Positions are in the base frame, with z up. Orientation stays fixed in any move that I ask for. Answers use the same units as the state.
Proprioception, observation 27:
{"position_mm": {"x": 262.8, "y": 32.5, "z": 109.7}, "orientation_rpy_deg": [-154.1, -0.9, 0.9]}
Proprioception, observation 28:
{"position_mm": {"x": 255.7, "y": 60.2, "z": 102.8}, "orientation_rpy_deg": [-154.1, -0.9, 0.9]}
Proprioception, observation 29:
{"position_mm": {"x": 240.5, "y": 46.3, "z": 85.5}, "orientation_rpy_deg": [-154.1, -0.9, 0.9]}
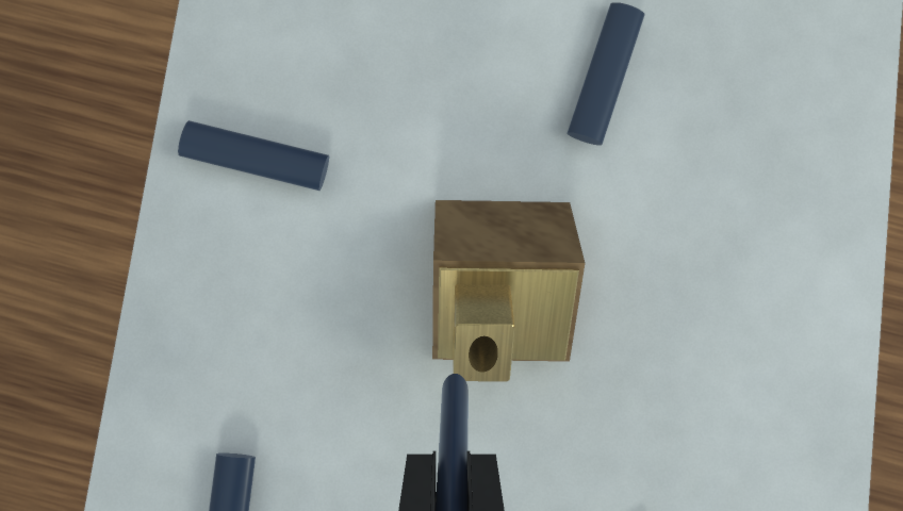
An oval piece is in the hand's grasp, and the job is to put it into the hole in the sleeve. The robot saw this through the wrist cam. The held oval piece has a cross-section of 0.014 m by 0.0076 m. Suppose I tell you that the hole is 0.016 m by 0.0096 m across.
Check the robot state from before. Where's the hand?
{"x": 240.5, "y": 46.3, "z": 85.5}

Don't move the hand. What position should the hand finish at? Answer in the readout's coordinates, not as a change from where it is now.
{"x": 240.5, "y": 46.3, "z": 85.5}

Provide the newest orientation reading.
[-154.1, -0.9, 0.9]

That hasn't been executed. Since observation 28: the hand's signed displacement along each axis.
{"x": -15.2, "y": -13.9, "z": -17.3}
